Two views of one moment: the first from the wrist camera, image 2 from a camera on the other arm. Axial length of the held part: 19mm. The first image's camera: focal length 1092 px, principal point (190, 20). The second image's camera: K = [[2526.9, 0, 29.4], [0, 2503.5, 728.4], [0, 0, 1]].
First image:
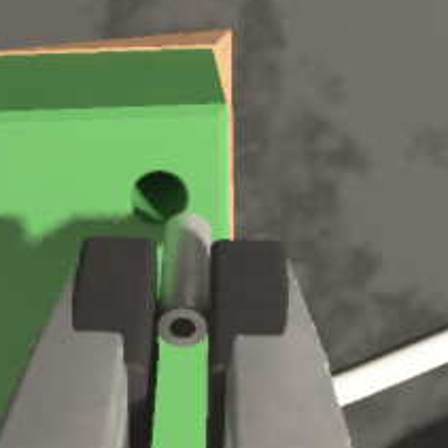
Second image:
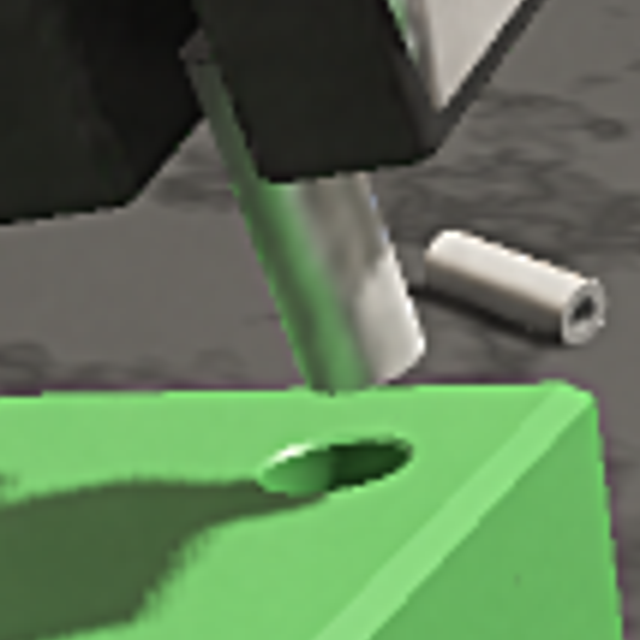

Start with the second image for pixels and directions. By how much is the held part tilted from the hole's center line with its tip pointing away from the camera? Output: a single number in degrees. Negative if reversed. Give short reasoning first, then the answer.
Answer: If it were straight, the held part would be seen about 73° from end-on
It's seen about 64° from end-on
Its rear end leans 73 - 64 = 9° closer to the camera, so its tip points farther from the camera
So: 9
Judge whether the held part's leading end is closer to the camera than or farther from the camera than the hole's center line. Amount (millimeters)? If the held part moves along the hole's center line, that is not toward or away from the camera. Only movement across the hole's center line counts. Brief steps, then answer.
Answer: The second image: tip at (363, 361), hole at (333, 463)
The first image: tip at (187, 232), hole at (158, 198)
Let g be the gap along the axis, d the offset away from the second image's camera, and s the offset to the right in the second image
s ≈ 2.4 mm
In the second image it looks 4.8 mm out along the axis: 0.94 g + 0.33 d = 4.8
In the first image it looks 4.6 mm out along the axis: 0.39 g - 0.83 d - 0.39 s = 4.6
Solving: g = 6.4 mm, d = -3.7 mm
So: 3.7 mm closer
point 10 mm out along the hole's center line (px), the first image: (160, 228)
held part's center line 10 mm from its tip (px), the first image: (185, 281)
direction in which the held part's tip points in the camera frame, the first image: [0.03, -0.44, 0.90]
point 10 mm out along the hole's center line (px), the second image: (303, 282)
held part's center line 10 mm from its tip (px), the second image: (301, 187)
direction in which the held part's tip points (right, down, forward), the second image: [0.37, 0.77, 0.51]
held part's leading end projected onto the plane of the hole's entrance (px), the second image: (381, 478)
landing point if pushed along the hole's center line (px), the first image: (185, 212)
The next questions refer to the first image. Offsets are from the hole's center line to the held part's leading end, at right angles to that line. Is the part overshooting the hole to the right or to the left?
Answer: right
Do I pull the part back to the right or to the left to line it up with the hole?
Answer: left
